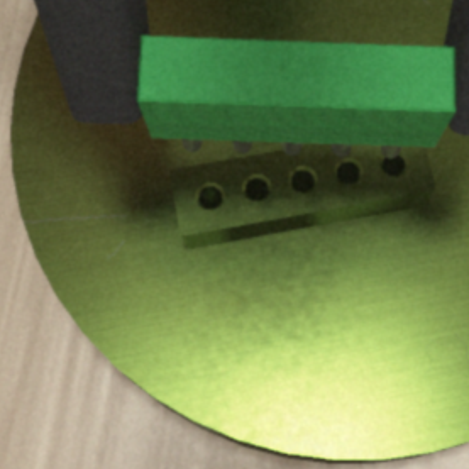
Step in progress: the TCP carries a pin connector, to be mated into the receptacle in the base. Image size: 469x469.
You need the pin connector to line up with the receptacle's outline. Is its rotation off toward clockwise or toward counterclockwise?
It's off toward clockwise.
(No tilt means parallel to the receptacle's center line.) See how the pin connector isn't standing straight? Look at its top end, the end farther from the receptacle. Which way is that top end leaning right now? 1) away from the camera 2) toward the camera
2
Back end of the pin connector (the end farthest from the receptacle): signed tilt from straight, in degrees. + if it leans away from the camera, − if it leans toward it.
-4°
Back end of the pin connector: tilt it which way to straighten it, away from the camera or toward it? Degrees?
Away from the camera, 4°
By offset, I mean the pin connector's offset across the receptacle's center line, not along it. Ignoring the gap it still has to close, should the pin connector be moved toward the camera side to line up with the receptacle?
Yes
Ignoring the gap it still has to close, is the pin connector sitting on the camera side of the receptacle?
No
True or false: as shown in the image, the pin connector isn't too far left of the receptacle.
False
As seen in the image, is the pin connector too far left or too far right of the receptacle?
Too far left
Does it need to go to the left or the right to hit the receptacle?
right
